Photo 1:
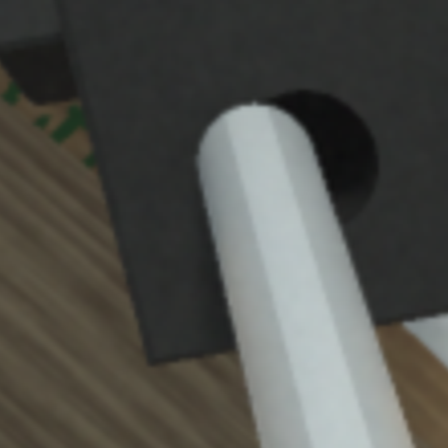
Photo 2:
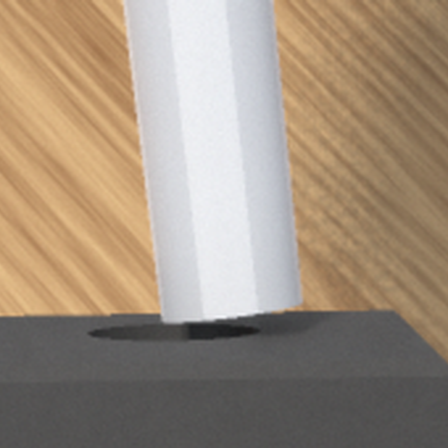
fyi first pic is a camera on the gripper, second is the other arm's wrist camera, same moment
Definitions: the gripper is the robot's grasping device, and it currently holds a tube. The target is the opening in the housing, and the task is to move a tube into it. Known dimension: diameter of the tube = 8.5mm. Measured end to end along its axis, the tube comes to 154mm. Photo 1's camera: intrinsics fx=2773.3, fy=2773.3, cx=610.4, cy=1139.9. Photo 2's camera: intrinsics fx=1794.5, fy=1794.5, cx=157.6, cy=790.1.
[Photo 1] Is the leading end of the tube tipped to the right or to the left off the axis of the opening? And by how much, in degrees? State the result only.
left, 6°

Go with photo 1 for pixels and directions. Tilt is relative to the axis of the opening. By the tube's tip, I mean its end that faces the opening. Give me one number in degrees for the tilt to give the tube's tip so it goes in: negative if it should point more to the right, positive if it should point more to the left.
-6°

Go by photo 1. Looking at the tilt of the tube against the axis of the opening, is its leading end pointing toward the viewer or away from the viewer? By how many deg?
away, 1°

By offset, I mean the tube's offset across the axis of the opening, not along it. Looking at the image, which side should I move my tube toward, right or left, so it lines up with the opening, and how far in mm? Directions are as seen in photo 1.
Right, 3.7 mm

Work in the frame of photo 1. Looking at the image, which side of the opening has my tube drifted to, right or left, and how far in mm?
Left, 3.7 mm
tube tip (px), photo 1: (256, 164)
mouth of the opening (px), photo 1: (306, 163)
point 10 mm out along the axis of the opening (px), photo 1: (305, 208)
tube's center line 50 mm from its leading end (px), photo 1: (330, 426)
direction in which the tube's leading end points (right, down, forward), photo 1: [-0.19, -0.59, 0.79]
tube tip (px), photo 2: (232, 311)
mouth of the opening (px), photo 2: (173, 331)
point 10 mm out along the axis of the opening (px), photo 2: (171, 158)
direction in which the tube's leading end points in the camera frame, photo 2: [0.13, 0.94, 0.32]
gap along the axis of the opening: 1.2 mm
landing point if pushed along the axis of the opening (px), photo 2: (232, 332)
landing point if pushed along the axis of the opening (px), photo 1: (256, 158)
